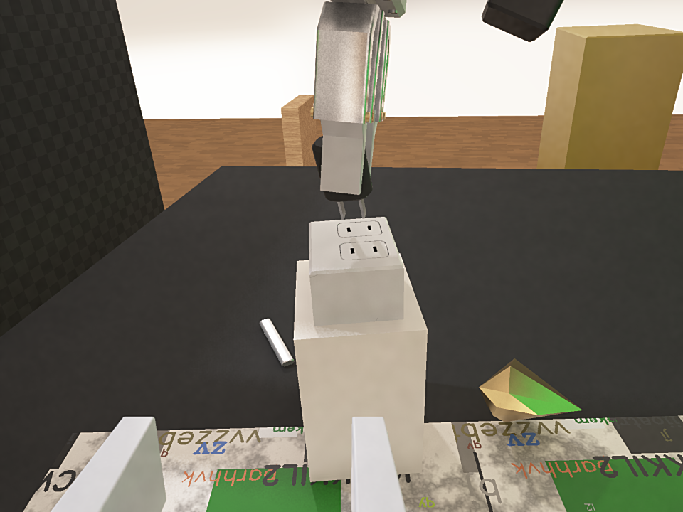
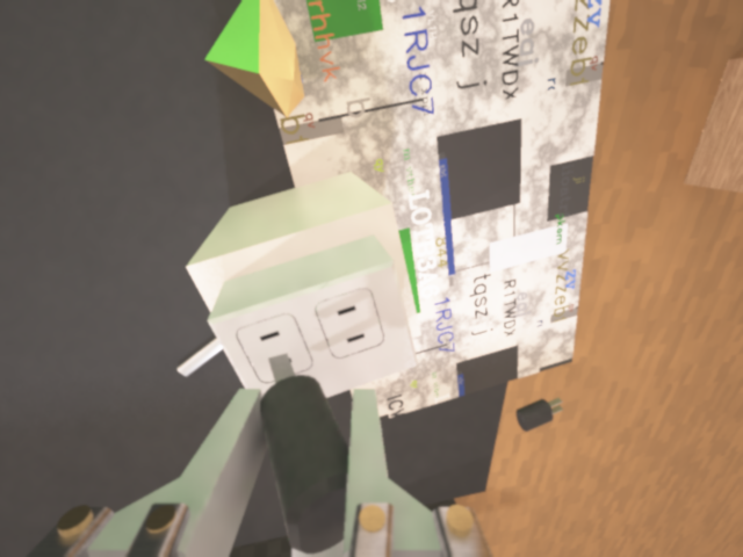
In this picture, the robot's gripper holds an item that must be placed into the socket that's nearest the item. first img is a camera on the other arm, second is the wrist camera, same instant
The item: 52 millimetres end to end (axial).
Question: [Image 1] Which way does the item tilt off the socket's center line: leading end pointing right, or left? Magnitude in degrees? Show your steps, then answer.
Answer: Leading end at [354, 216]
10 mm back along its center line: [350, 202]
If it were straight, that would be at [353, 200]
The difference has a component of 2.5 px left
At about 1.69 px/mm, that's 2.5 / 1.69 = 1.5 mm
Its tail end leans asin(1.5 / 10) = 9° that way, so its leading end points right
So: Right, 9°

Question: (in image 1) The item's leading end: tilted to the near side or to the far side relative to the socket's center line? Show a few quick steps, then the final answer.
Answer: If it were straight, the item would be seen about 67° from end-on
It's seen about 55° from end-on
Its tail end leans 67 - 55 = 12° to the near side, so its leading end points to the far side
So: Far side

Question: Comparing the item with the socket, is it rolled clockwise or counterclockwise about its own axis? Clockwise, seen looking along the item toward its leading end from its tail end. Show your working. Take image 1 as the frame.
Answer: Across its leading end, its midline runs from [342, 217] to [365, 215]
Matched to the socket, that would run from [342, 218] to [365, 213]
So it's rolled about 15° clockwise
So: Clockwise
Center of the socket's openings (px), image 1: [359, 228]
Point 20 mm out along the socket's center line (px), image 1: [358, 198]
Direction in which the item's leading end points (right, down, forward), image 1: [0.20, 0.75, 0.63]
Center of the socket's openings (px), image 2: [276, 349]
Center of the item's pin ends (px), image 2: [279, 370]
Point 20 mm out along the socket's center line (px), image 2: [273, 387]
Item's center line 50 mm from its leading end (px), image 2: [327, 515]
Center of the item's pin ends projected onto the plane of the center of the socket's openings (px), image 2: [279, 355]
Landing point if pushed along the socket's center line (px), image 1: [354, 229]
